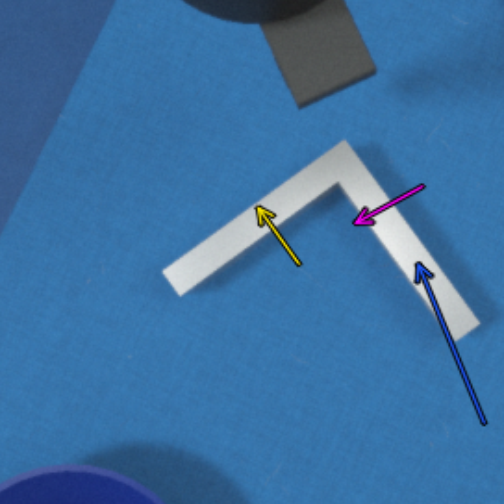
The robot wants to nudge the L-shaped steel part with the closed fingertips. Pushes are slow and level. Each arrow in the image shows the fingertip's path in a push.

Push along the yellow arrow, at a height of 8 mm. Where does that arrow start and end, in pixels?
From [299, 264] to [258, 208]

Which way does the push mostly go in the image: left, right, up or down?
up

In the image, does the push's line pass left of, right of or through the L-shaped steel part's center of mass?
Left of it

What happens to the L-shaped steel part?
It slides, and turns clockwise by about 15° (seen from above).
